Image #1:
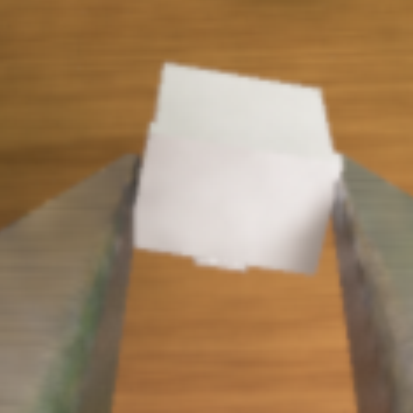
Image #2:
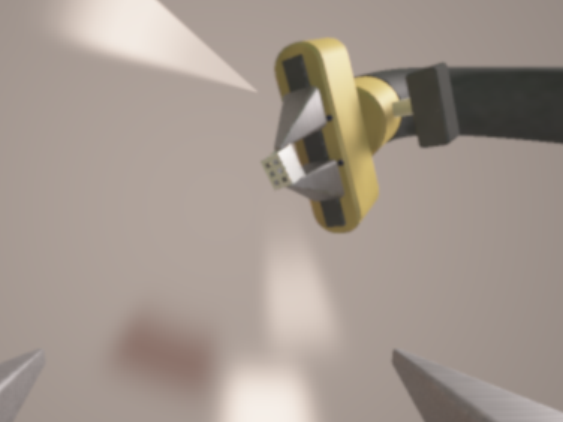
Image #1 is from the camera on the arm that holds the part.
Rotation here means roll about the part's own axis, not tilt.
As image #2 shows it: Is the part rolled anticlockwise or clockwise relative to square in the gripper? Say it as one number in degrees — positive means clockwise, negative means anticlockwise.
-11
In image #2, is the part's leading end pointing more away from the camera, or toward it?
Toward
